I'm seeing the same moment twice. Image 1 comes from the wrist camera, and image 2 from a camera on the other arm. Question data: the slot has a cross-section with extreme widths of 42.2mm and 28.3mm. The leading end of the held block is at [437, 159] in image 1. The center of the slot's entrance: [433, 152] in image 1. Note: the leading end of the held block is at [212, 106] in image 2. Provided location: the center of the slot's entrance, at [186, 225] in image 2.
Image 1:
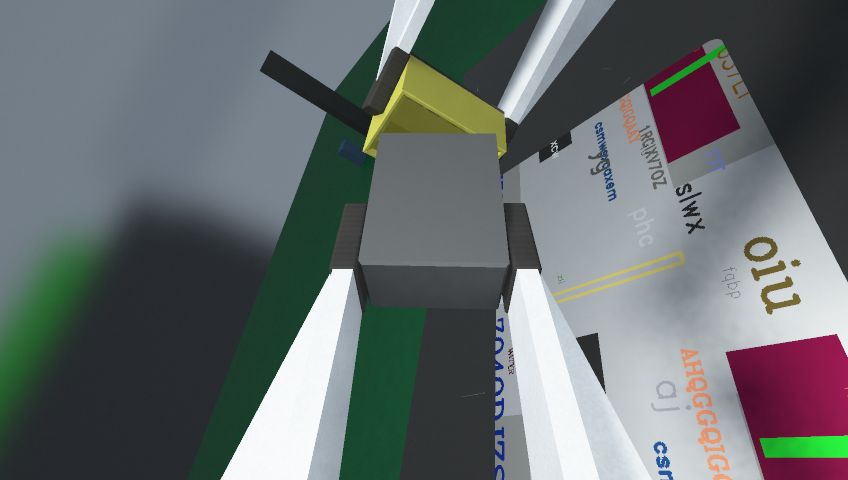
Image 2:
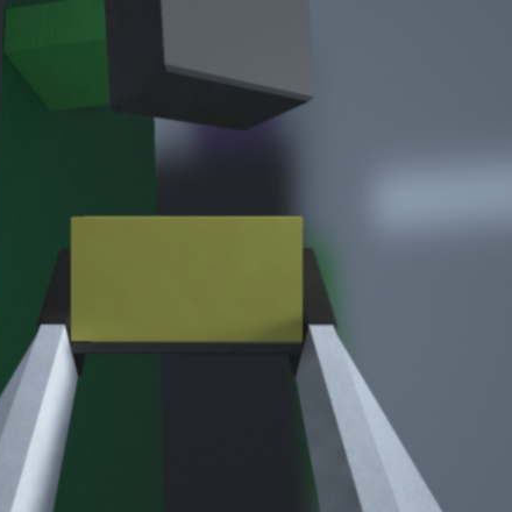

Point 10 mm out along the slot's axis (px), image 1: [431, 168]
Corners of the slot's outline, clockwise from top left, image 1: [405, 99], [496, 153], [455, 194], [371, 150]
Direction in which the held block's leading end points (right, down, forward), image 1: [0.04, -0.79, 0.61]
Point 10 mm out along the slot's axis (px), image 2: [186, 184]
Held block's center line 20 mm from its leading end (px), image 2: [207, 12]
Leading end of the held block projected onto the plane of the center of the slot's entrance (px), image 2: [212, 217]
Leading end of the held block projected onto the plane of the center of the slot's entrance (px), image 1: [442, 119]
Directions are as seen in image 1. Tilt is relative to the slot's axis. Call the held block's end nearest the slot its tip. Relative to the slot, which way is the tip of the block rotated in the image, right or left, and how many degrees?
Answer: Left, 3 degrees
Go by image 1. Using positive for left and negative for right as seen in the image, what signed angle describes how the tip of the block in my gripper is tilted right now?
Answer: 3°
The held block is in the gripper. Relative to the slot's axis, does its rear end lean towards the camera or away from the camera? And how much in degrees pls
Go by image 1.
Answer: Away, 1 degree
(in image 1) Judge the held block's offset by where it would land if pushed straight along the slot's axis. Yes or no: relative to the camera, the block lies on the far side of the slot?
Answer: No
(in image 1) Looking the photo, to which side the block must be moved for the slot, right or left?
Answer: Left
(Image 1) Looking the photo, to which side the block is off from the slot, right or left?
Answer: Right
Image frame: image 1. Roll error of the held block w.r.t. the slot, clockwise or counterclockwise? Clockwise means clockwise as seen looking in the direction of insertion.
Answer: Counterclockwise
